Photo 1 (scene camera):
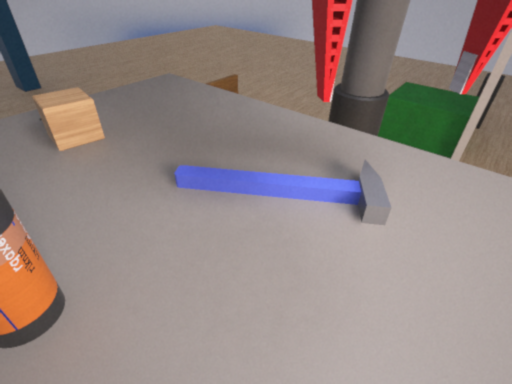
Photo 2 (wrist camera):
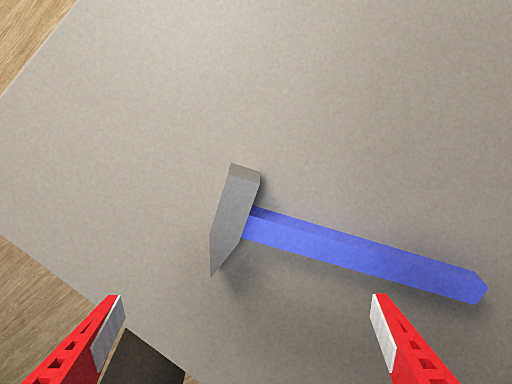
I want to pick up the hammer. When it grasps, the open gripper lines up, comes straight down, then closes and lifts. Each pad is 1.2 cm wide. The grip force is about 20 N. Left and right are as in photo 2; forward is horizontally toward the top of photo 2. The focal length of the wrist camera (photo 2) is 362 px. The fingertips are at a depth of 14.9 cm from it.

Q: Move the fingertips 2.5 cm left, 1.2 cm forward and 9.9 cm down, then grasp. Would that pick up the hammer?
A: Yes

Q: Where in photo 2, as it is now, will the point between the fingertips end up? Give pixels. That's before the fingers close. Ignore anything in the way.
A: (215, 181)

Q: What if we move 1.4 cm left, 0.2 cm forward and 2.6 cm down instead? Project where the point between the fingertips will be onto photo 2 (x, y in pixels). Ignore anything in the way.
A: (218, 263)

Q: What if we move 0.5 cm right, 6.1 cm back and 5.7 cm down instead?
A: (259, 316)

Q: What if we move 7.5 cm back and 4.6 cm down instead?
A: (251, 346)

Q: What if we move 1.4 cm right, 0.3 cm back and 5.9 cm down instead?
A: (275, 236)

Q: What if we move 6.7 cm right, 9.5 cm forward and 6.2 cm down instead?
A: (399, 49)

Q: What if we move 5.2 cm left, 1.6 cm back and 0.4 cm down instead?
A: (128, 325)

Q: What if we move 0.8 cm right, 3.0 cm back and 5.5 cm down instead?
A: (265, 279)

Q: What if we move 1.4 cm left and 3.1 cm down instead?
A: (221, 260)
